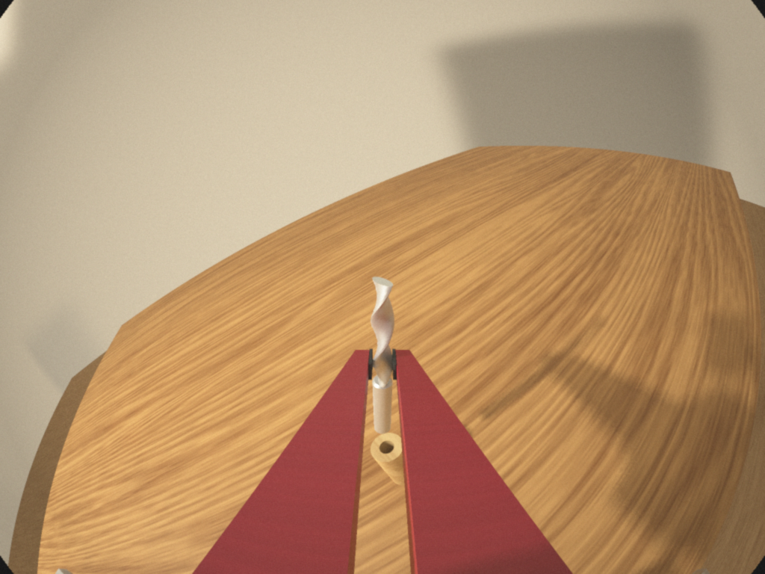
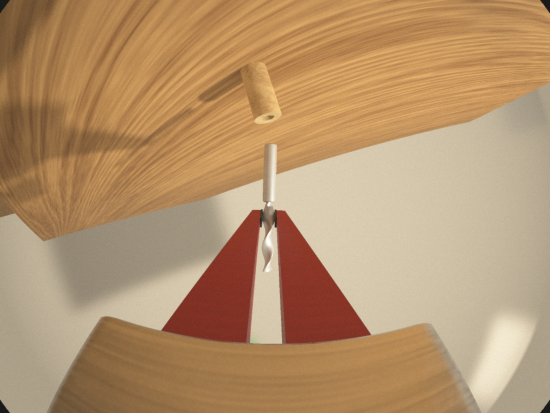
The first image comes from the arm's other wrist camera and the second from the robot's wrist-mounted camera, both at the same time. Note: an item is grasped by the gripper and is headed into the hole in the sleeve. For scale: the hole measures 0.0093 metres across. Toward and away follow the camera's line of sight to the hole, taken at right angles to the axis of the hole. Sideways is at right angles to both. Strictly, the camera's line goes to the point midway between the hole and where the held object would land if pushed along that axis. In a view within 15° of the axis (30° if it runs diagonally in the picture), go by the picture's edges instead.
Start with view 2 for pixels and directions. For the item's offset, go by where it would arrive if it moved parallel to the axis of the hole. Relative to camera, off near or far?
Far

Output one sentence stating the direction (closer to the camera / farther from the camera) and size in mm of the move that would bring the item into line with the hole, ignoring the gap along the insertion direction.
Move it 2.0 mm closer to the camera.

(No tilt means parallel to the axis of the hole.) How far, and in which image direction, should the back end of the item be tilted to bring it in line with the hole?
17° to the right

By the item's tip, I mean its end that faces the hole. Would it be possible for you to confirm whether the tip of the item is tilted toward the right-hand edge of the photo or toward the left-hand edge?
It is tilted toward the right-hand edge.

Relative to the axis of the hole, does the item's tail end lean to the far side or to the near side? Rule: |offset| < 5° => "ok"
ok
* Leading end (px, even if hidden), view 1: (382, 427)
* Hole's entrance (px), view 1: (386, 447)
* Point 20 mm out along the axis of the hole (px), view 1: (376, 431)
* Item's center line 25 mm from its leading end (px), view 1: (382, 401)
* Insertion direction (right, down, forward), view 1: [0.30, 0.82, 0.49]
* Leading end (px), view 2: (270, 144)
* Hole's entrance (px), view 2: (268, 118)
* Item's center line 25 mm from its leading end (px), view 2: (269, 178)
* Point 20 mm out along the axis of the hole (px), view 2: (275, 143)
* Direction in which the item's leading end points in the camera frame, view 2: [0.03, -1.00, -0.06]
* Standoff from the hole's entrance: 19.2 mm
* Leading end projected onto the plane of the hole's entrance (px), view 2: (263, 120)
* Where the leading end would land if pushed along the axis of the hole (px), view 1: (392, 443)
